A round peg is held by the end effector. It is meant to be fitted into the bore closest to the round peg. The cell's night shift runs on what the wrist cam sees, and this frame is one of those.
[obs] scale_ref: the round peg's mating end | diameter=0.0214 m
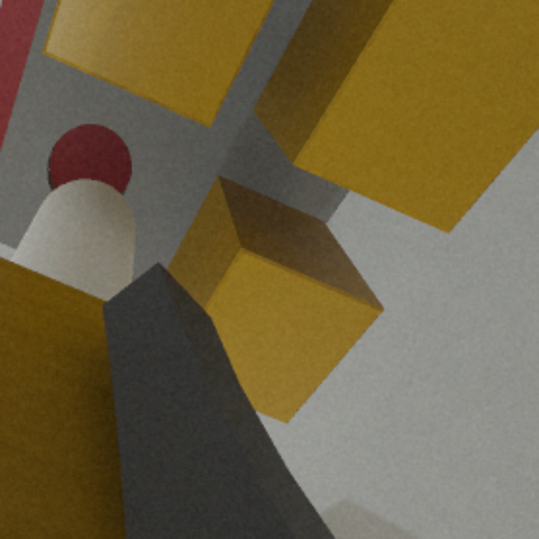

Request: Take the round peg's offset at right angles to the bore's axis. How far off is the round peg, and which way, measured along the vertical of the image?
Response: 3 mm toward the bottom
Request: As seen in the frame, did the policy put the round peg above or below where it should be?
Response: Below
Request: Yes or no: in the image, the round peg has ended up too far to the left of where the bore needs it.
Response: No
